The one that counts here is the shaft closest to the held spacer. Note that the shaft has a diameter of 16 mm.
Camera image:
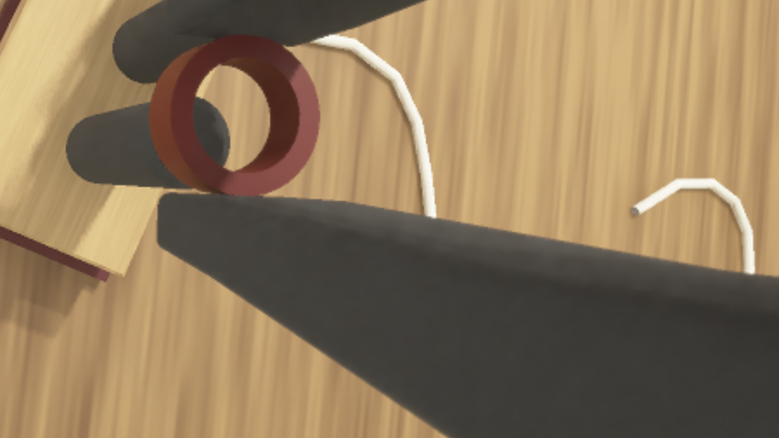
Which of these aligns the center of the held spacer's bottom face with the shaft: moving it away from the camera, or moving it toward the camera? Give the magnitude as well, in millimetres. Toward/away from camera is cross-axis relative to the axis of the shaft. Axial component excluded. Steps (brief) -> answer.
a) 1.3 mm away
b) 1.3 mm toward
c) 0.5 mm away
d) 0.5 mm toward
Leading end at (220, 119), shaft at (189, 141)
Gap along the axis ≈ 11.9 mm
Pushed straight on, it lands at (195, 122)
Its miss has a component of 7.5 px away from the camera
Scale that way ≈ 5.67 px/mm
Offset = 7.5 / 5.67 = 1.3 mm
Answer: b
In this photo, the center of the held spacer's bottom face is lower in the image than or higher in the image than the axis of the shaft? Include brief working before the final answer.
Leading end at (220, 119), shaft at (189, 141)
Gap along the axis ≈ 11.9 mm
Pushed straight on, it lands at (195, 122)
Its miss has a component of 18.3 px up in the image
Scale that way ≈ 6.02 px/mm
Offset = 18.3 / 6.02 = 3.0 mm
Answer: Higher
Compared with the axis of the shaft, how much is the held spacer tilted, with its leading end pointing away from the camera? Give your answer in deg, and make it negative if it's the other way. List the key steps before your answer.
If it were straight, the held spacer would be seen about 21° from end-on
It's seen about 21° from end-on
Its back end leans 21 - 21 = 0°
Answer: 0
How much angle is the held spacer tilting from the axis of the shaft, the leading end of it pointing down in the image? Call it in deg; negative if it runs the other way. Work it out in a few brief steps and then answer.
Leading end at (220, 119)
10 mm back along its center line: (245, 115)
If it were straight, that would be at (245, 115)
The difference has a component of 0.2 px down in the image
At about 6.96 px/mm, that's 0.2 / 6.96 = 0.0 mm
Its back end leans asin(0.0 / 10) = 0° that way
Answer: 0
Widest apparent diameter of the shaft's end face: 73 px
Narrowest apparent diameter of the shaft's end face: 68 px
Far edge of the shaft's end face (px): (223, 137)
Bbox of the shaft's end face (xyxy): [154, 105, 223, 178]
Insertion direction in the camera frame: [-0.38, 0.00, 0.93]
